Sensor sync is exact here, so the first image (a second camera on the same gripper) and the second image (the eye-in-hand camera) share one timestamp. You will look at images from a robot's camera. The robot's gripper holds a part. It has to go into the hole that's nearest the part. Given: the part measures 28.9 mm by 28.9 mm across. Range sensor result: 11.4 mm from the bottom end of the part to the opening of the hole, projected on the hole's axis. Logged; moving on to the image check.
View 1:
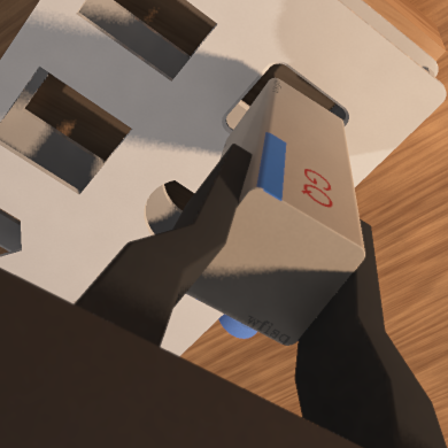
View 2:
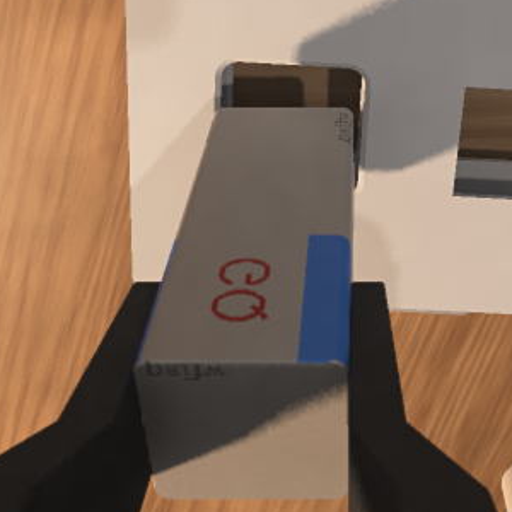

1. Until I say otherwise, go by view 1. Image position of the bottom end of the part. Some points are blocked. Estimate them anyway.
x=285, y=133
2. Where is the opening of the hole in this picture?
x=285, y=119
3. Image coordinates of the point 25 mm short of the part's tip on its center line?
x=281, y=171
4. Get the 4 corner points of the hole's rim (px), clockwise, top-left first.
x=276, y=59, x=350, y=115, x=293, y=174, x=220, y=123
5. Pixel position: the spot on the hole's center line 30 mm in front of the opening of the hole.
x=271, y=171
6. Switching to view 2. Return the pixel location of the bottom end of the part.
x=286, y=164
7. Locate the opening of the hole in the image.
x=290, y=133
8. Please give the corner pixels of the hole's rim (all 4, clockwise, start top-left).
x=220, y=61, x=366, y=70, x=356, y=200, x=218, y=192
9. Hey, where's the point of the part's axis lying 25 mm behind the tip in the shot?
x=275, y=241
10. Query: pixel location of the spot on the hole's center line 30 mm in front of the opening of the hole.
x=279, y=196
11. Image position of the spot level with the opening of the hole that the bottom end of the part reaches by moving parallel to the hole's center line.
x=290, y=142
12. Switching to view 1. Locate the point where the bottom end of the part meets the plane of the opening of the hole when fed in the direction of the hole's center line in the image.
x=289, y=115
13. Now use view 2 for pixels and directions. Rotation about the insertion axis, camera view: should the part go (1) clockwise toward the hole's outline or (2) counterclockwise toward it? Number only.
1
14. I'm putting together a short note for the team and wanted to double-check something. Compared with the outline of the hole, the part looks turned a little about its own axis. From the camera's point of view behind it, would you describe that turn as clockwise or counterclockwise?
Counterclockwise
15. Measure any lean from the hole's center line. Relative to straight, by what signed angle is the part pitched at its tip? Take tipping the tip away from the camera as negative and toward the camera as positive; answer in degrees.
+9°
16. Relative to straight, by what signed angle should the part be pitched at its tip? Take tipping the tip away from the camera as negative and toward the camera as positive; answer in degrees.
-9°
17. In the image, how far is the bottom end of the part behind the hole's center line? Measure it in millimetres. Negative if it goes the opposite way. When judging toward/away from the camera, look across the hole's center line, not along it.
2.3
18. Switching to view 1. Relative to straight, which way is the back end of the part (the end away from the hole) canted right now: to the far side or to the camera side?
Camera side
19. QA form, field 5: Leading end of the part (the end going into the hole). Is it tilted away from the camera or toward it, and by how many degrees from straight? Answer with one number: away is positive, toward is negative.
8°
